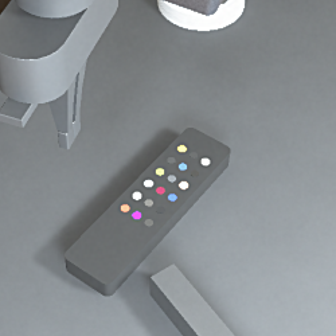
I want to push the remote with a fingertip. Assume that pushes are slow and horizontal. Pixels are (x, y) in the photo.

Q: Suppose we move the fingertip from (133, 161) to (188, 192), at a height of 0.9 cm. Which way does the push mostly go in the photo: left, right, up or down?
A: right

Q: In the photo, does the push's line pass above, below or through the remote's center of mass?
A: Above it

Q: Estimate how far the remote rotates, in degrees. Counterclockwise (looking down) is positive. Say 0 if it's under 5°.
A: -26
